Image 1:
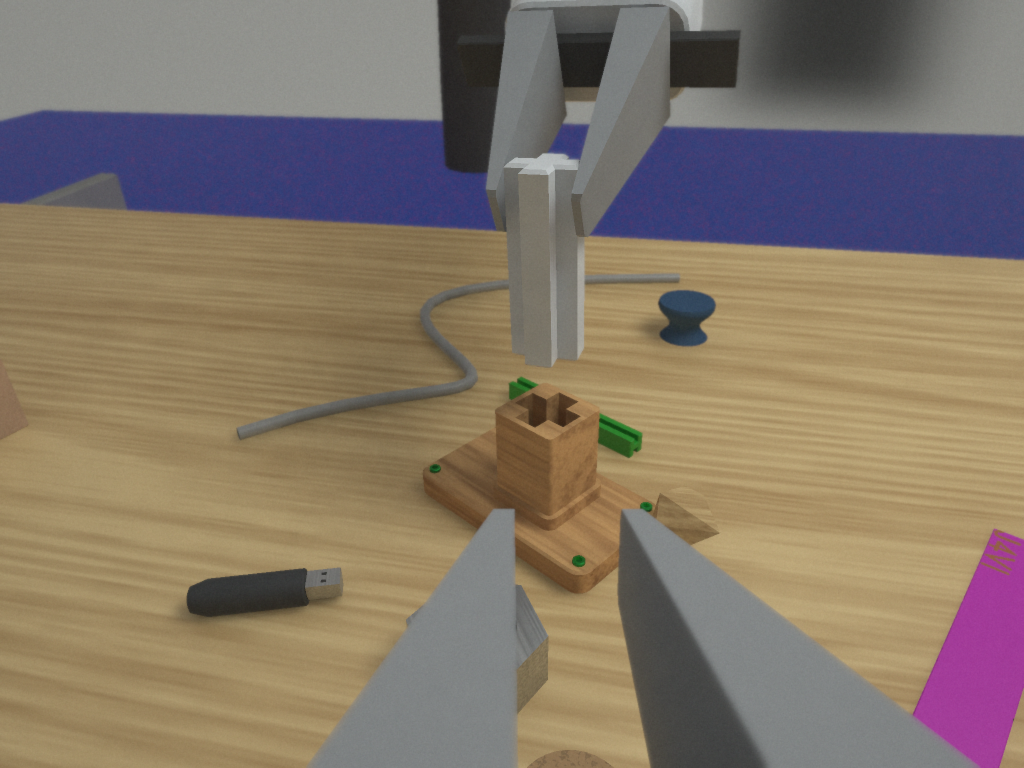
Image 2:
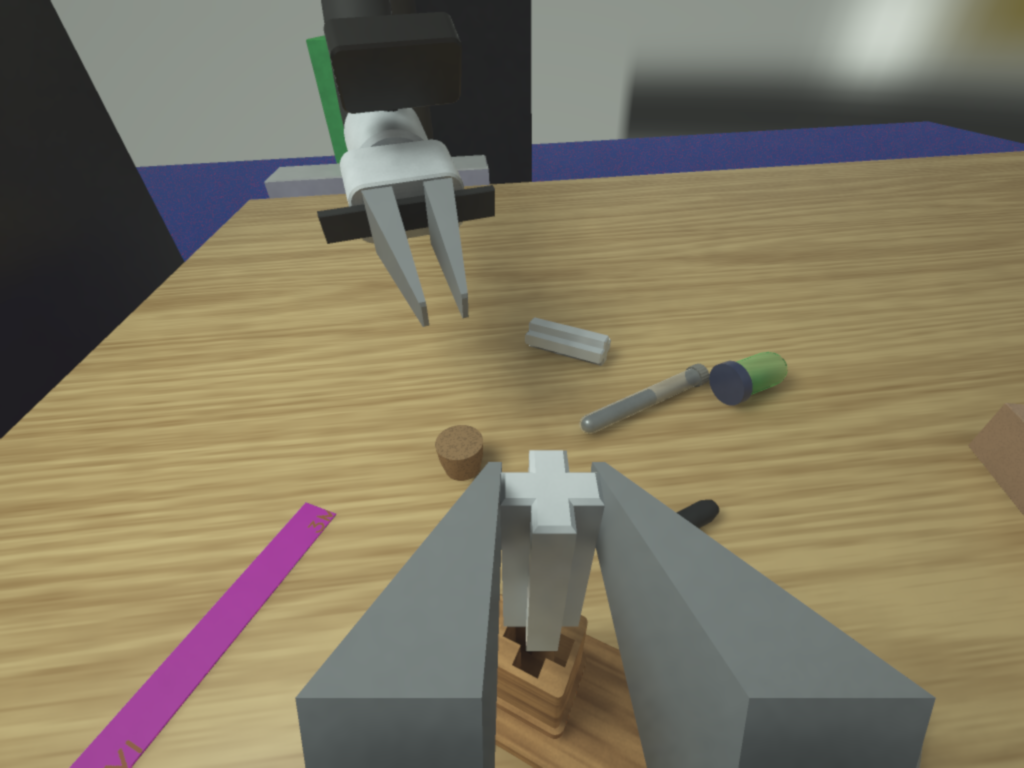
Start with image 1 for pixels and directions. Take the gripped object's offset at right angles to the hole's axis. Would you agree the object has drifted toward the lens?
No

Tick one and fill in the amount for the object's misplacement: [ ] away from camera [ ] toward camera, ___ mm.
Away from camera, 1.3 mm

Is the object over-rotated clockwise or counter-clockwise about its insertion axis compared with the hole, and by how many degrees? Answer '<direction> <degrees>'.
counter-clockwise 26

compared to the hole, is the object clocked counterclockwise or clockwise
counterclockwise

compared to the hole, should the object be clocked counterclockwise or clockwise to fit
clockwise
